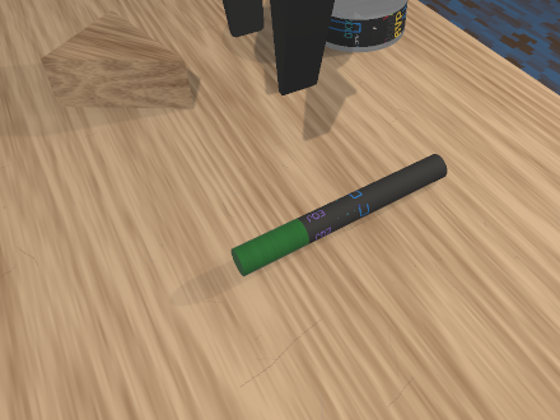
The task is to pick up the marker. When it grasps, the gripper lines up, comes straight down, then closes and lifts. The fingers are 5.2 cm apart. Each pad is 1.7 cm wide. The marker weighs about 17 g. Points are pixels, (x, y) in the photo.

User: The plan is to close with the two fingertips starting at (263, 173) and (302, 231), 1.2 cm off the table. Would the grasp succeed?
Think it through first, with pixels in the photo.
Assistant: Way in: a finger hits the marker at (291, 232).
Answer: No
